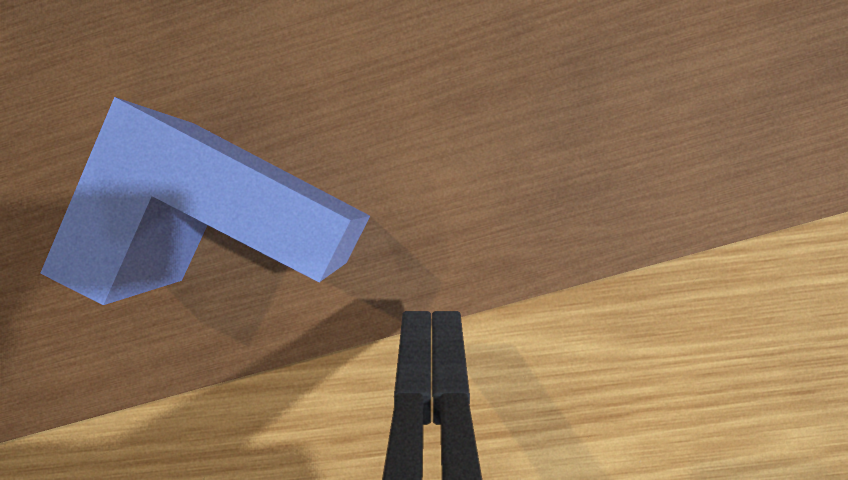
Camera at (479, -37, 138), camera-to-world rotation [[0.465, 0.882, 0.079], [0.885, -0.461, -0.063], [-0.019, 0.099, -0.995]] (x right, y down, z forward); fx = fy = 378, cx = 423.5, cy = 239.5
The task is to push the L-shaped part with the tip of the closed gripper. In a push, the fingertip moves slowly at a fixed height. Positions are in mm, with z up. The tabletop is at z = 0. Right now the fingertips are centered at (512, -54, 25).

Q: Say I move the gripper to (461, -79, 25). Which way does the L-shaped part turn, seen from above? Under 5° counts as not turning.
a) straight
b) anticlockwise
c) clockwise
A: b

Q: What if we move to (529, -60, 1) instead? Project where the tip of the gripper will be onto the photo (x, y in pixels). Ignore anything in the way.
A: (438, 349)

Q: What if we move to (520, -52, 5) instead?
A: (447, 323)

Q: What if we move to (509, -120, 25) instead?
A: (241, 408)

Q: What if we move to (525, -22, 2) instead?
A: (524, 295)
